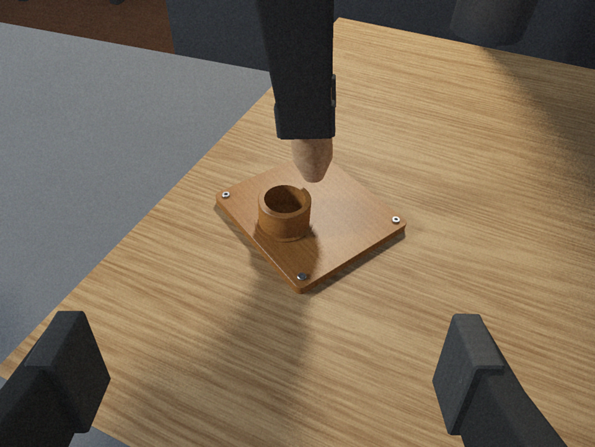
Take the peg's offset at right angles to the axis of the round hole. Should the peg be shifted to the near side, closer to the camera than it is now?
Yes

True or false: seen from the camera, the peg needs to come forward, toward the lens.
True

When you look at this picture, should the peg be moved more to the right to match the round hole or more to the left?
left

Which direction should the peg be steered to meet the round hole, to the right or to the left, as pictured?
It should be steered to the left.

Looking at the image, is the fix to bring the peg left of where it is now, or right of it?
The fix is to bring it left.

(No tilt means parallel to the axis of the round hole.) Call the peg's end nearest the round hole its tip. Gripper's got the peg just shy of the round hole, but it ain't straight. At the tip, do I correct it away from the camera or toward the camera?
Away

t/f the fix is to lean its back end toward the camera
true

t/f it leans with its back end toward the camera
false

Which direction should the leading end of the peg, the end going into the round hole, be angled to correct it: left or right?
left

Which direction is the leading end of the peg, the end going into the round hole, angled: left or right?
right
